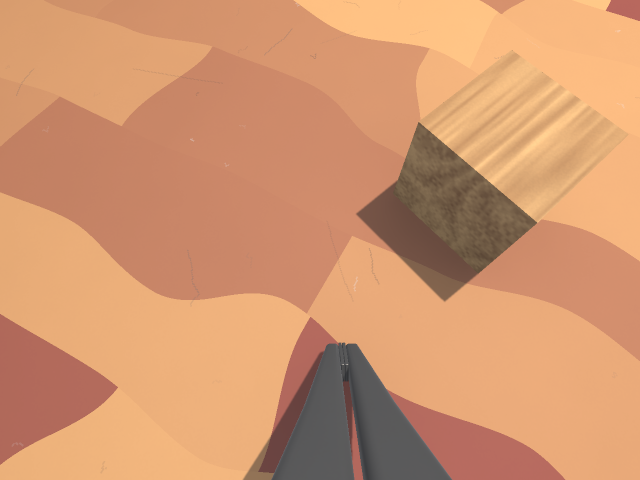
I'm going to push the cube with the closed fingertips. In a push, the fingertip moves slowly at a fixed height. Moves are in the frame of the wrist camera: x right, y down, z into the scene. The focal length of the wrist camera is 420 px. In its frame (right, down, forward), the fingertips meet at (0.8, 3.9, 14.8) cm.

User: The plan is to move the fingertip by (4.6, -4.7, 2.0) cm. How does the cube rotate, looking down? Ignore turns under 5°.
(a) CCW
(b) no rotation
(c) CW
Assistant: b

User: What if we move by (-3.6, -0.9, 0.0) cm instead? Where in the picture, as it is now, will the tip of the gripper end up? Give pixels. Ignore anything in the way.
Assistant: (240, 324)
